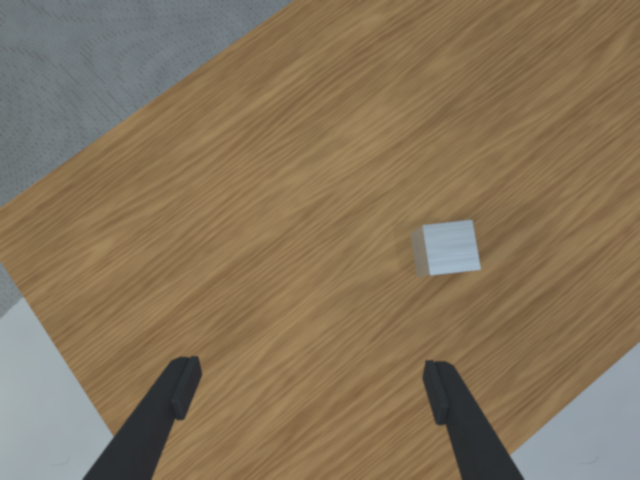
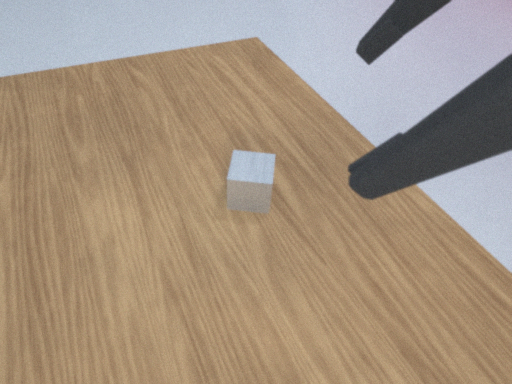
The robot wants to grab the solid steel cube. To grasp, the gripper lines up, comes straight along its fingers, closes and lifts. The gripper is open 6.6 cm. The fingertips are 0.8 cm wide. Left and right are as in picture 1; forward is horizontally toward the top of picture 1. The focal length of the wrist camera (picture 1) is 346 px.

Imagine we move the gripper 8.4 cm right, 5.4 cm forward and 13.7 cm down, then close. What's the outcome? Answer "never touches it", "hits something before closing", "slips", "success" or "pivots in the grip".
success

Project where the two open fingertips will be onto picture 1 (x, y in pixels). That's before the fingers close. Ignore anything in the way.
(391, 243) and (484, 244)

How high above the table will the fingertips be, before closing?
0.8 cm

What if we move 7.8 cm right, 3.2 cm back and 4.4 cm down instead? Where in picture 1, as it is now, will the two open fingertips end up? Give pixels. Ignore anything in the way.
(425, 422) and (589, 425)

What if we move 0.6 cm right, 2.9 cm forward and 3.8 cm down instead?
(251, 272) and (409, 274)

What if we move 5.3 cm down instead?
(242, 338) and (390, 341)

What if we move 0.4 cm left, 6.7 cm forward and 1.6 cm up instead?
(179, 128) and (417, 129)
